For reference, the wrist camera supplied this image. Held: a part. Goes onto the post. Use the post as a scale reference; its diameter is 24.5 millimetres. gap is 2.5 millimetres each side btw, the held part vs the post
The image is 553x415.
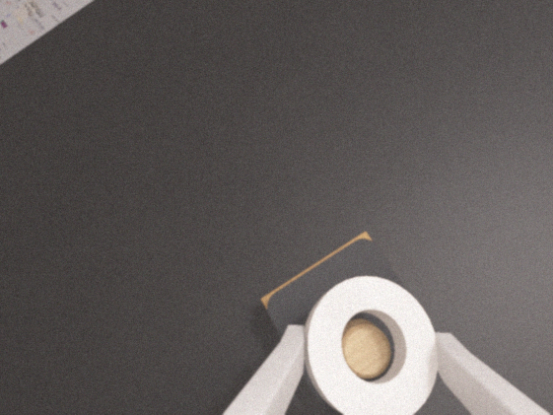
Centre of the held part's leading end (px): (364, 345)
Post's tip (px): (366, 351)
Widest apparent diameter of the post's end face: 46 px
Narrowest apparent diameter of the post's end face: 42 px
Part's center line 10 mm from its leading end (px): (371, 345)
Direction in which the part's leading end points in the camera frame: [-0.16, 0.43, 0.89]
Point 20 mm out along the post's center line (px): (372, 361)
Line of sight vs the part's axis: 18.6 deg

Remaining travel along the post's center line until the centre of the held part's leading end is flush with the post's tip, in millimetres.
Can't tell exactly when looking along the axis: roughly 0 to 14 mm. A side view would help.
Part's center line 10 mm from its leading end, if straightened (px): (367, 350)

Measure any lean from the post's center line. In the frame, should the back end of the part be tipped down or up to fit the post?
down

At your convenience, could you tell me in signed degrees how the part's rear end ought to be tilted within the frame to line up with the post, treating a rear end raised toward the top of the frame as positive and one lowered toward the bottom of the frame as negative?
-11.7°

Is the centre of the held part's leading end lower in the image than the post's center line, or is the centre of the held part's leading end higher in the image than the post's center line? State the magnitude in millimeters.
Higher, 5 mm

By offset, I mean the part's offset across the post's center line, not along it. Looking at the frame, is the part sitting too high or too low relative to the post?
Too high

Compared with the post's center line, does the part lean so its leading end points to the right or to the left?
Left

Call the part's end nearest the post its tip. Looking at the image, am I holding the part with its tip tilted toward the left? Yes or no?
Yes
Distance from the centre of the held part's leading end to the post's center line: 5 mm
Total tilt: 16.6 deg
